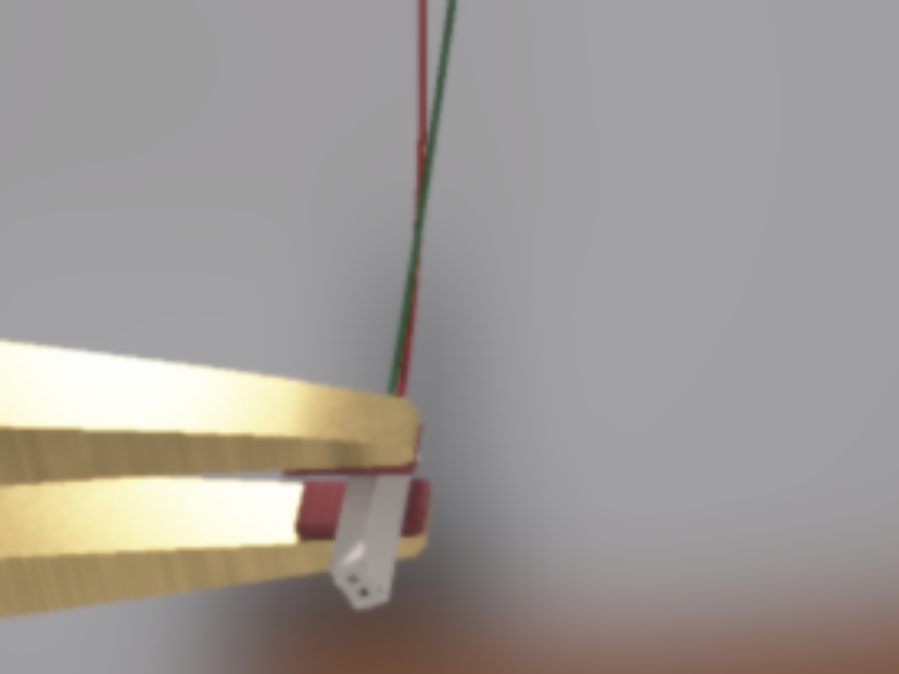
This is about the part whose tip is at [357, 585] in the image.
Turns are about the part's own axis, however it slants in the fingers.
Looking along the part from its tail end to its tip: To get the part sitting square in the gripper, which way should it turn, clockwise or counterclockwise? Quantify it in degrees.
21.1° counterclockwise
